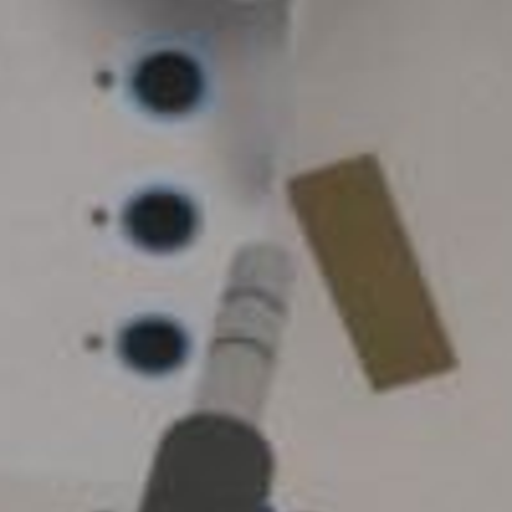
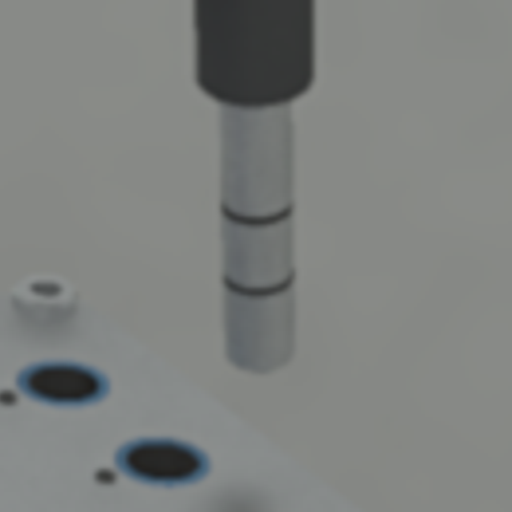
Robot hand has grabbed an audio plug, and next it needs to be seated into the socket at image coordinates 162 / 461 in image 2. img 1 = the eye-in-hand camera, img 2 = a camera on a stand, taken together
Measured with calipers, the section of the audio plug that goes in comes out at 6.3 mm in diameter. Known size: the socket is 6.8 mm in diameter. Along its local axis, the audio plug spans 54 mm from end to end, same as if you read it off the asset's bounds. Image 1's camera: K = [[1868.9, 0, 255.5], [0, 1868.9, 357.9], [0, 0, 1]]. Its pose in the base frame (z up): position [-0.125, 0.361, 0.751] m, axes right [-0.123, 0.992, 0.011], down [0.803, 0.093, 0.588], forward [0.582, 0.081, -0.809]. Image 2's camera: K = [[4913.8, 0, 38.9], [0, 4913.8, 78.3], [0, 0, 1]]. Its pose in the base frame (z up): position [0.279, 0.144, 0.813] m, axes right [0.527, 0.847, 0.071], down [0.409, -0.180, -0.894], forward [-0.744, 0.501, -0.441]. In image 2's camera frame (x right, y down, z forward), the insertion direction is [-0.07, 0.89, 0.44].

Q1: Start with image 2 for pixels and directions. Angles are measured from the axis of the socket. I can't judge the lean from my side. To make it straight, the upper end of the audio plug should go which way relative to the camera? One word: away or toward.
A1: away
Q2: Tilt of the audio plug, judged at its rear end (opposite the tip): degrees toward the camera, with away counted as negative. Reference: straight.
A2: 6.7°
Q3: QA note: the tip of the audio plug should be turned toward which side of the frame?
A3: Left
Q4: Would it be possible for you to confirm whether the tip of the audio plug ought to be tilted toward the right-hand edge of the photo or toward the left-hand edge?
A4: It ought to be tilted toward the left-hand edge.
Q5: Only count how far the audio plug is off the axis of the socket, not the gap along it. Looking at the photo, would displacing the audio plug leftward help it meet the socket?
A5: Yes
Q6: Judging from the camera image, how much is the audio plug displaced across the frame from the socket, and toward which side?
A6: 7.7 mm toward the right
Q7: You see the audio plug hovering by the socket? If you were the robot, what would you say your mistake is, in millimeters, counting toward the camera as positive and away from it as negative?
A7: -6.9 mm
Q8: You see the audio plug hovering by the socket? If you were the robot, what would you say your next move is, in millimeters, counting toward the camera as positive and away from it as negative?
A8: +6.9 mm
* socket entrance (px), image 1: (161, 220)
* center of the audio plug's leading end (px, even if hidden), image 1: (264, 263)
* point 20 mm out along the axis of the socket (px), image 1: (154, 335)
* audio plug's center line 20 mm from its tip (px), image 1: (233, 388)
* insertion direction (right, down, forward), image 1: [-0.01, -0.59, 0.81]
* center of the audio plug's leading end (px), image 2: (259, 359)
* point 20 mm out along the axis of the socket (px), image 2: (181, 263)
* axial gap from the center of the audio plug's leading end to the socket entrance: 7.5 mm
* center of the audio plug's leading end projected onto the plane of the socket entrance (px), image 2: (252, 432)
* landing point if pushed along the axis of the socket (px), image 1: (263, 222)
